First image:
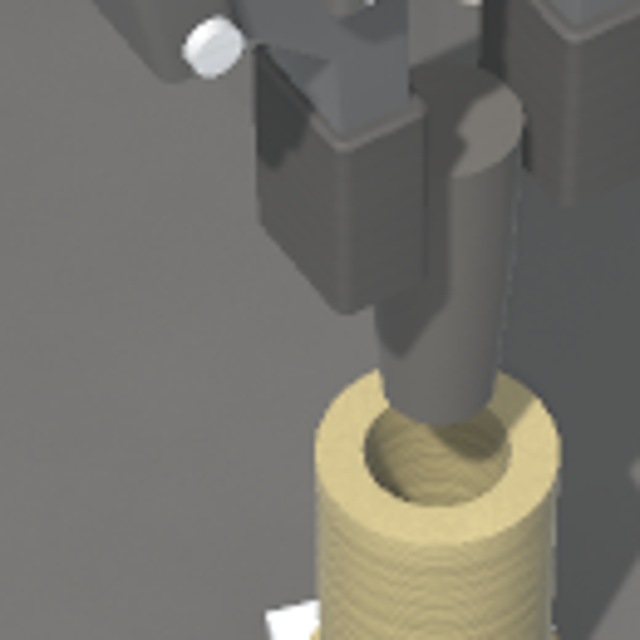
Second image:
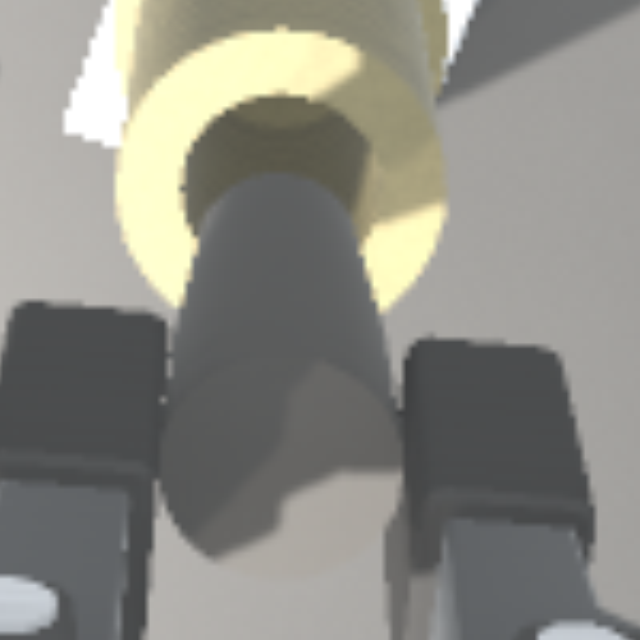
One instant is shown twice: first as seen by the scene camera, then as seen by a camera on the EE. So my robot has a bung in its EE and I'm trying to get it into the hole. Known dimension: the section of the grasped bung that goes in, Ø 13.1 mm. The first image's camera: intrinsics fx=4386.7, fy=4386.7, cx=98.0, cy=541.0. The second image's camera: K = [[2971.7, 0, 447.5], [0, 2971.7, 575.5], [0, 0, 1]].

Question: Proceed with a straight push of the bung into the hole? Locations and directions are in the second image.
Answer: Yes. It's lined up and straight, so guide it straight in.
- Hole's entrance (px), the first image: (437, 449)
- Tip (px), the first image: (438, 381)
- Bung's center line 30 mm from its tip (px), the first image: (442, 156)
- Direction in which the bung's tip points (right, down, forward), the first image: [0.05, 0.63, 0.78]
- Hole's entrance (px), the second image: (281, 190)
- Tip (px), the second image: (278, 248)
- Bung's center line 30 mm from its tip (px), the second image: (280, 435)
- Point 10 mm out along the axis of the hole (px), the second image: (282, 242)
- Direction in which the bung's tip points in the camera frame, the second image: [-0.06, -0.46, 0.89]
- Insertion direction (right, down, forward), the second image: [-0.05, -0.46, 0.89]
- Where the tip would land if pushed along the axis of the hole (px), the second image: (277, 195)
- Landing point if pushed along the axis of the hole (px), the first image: (437, 453)
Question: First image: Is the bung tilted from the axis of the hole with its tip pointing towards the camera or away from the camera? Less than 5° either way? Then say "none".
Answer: none
